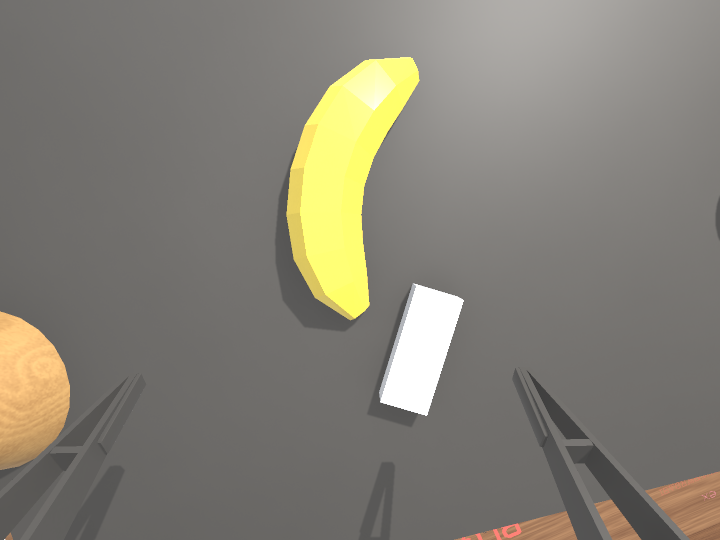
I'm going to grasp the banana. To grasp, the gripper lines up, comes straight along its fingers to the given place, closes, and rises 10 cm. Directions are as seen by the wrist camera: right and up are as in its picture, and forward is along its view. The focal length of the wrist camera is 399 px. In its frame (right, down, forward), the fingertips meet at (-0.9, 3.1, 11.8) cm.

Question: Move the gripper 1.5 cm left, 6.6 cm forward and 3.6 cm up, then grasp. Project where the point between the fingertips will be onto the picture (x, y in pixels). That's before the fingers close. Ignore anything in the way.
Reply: (306, 259)

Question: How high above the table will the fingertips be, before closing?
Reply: 0.4 cm

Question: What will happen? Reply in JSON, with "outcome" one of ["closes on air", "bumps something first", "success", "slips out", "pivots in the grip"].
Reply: {"outcome": "success"}
